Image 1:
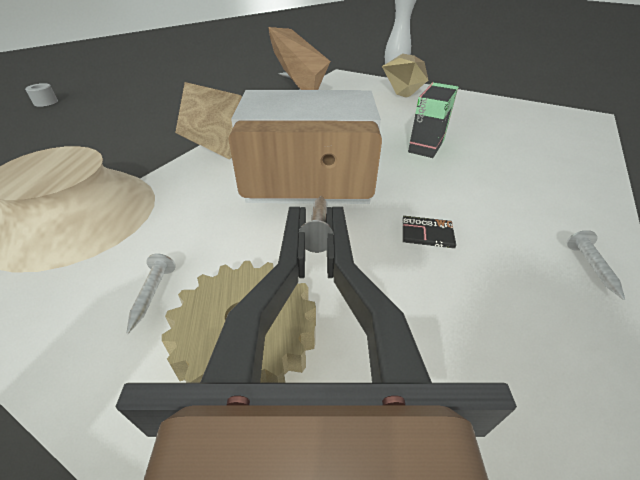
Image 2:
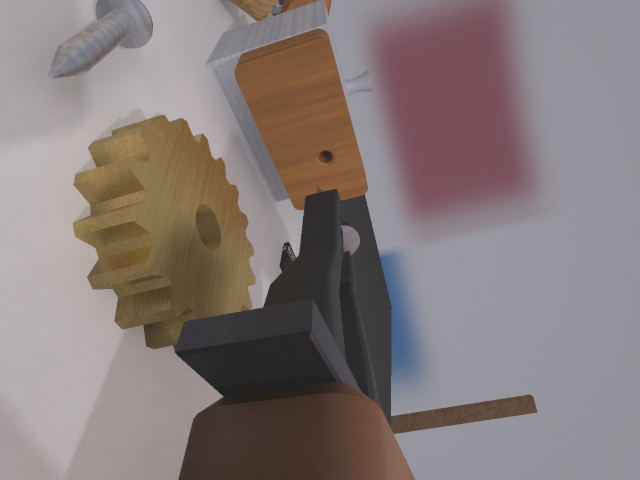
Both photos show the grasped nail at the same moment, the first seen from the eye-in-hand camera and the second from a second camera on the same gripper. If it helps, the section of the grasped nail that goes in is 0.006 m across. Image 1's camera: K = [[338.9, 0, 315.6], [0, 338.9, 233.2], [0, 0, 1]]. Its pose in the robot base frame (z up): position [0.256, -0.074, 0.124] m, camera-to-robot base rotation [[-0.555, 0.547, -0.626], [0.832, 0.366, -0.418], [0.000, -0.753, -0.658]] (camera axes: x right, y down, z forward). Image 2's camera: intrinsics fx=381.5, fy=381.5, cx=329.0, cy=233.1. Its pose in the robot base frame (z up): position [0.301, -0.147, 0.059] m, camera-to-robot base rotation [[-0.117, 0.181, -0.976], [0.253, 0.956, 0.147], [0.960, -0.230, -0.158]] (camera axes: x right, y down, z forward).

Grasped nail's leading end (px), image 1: [321, 196]
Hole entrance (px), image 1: [328, 161]
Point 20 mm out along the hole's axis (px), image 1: [329, 182]
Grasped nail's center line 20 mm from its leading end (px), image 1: [319, 215]
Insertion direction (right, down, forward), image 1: [0.01, -0.66, 0.75]
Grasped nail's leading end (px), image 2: [317, 188]
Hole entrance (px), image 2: [325, 158]
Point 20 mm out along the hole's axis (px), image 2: [326, 183]
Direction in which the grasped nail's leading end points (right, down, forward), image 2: [-0.22, -0.57, 0.79]
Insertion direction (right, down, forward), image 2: [-0.04, -0.67, 0.74]
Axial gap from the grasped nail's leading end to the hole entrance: 27.1 mm
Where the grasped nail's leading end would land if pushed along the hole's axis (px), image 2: [316, 153]
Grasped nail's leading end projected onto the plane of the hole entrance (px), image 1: [321, 166]
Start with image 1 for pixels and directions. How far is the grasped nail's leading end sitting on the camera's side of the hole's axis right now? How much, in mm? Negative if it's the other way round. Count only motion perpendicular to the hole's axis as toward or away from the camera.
-3.1
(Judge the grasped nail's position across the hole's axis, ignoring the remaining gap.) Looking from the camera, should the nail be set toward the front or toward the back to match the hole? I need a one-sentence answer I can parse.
It should be set toward the front.
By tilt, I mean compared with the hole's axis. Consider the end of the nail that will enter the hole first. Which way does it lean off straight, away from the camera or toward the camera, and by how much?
Away from the camera, 12°
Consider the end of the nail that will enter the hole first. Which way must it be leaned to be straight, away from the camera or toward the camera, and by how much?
Toward the camera, 12°
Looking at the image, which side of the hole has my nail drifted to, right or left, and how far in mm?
Left, 3.8 mm
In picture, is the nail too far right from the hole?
No
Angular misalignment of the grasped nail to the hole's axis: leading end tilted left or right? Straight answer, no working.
Right
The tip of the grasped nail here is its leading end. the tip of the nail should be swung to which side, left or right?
left
